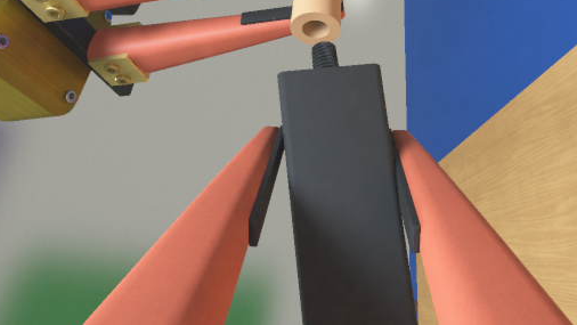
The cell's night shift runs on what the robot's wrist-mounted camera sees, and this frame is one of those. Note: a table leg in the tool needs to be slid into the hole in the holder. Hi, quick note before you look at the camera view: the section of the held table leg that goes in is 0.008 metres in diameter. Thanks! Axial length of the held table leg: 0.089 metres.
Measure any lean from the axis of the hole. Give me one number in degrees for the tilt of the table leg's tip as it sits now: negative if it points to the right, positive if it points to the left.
+8°
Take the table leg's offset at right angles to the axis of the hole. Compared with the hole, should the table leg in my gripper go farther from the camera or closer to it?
It should go closer to the camera.
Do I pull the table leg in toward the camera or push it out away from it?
Pull it in toward the camera, 1 mm.
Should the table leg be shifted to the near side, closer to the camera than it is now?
Yes
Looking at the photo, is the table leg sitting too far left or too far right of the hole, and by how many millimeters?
Too far right, 3 mm
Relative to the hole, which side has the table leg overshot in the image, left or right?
Right
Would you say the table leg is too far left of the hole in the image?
No
